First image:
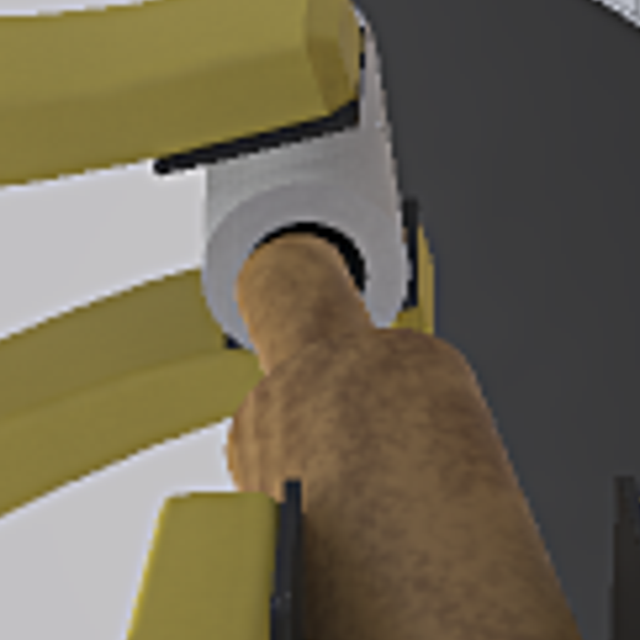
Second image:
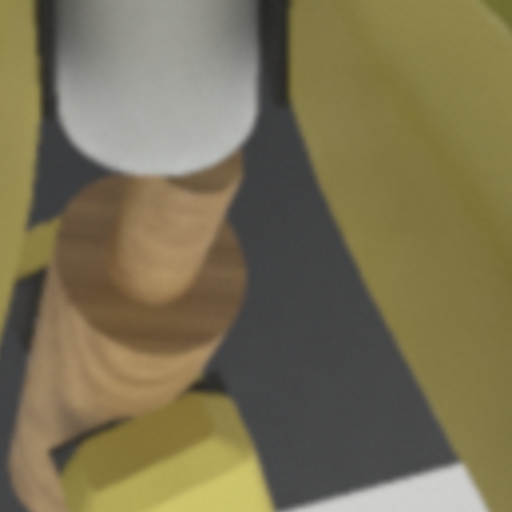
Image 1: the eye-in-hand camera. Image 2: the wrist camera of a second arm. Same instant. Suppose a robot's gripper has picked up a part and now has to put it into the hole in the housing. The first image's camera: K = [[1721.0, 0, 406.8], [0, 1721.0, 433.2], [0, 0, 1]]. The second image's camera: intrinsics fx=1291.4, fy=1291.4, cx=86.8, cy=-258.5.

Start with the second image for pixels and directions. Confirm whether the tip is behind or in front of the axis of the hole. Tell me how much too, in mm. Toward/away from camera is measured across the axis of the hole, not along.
0.3 mm in front

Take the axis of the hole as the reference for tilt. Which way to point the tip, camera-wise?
Away from the camera.

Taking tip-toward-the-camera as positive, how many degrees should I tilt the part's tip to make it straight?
-10 degrees

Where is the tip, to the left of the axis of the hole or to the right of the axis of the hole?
right
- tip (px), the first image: [289, 278]
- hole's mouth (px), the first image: [305, 276]
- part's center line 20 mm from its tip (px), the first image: [368, 462]
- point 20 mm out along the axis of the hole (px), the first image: [313, 420]
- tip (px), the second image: [194, 151]
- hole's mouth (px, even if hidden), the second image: [157, 102]
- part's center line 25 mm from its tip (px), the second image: [131, 305]
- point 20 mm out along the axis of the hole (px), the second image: [160, 272]
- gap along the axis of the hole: 5.2 mm
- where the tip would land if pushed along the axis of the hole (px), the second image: [194, 104]
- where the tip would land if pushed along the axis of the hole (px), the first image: [287, 245]

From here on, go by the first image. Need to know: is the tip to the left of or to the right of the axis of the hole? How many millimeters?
1.3 mm left
